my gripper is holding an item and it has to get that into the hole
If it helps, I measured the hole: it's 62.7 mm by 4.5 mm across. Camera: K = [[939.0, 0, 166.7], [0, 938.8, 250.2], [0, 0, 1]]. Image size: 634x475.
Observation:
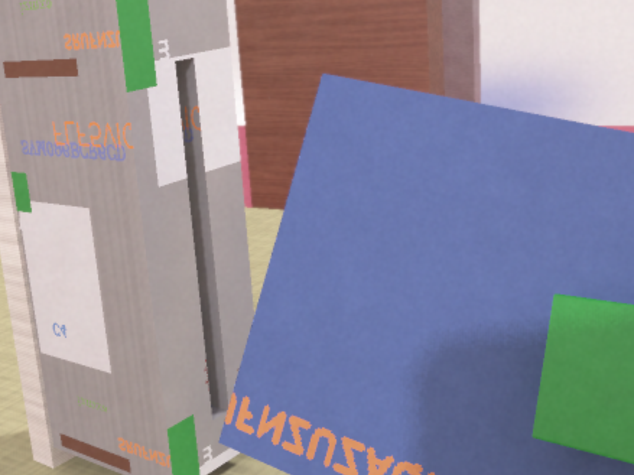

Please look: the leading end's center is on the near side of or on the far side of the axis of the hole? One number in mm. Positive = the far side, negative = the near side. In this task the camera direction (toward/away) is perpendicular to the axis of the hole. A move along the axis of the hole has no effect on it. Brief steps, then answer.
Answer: Leading end at (272, 261), hole at (203, 246)
Gap along the axis ≈ 14.8 mm
Pushed straight in, it lands at (202, 251)
Its miss has a component of 0.4 px to the near side
Scale that way ≈ 3.89 px/mm
Offset = 0.4 / 3.89 = 0.1 mm
=> -0.1
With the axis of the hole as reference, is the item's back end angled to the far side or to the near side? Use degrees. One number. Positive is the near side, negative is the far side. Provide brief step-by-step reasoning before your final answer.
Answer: If it were straight, the item would be seen about 53° from end-on
It's seen about 65° from end-on
Its back end leans 65 - 53 = 12° to the far side, so its leading end points to the near side
=> -12
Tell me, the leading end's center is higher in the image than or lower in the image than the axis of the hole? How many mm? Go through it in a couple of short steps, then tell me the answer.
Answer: Leading end at (272, 261), hole at (203, 246)
Gap along the axis ≈ 14.8 mm
Pushed straight in, it lands at (202, 251)
Its miss has a component of 4.5 px toward the bottom of the picture
Scale that way ≈ 5.91 px/mm
Offset = 4.5 / 5.91 = 0.8 mm
=> lower, 0.8 mm
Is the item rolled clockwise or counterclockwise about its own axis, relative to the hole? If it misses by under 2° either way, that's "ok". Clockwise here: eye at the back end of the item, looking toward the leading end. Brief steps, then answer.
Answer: Across its leading end, its midline runs from (221, 439) to (324, 76)
Matched to the hole, that would run from (255, 421) to (291, 74)
So it's rolled about 21° clockwise
=> clockwise
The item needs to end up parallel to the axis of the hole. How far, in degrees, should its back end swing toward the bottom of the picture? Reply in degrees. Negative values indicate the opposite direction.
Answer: -8
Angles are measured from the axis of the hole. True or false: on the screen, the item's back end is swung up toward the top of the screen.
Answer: False
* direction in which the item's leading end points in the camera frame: [-0.81, -0.27, 0.52]
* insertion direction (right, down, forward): [-0.72, -0.11, 0.69]
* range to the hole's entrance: 15.9 cm
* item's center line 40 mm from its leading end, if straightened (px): (518, 298)
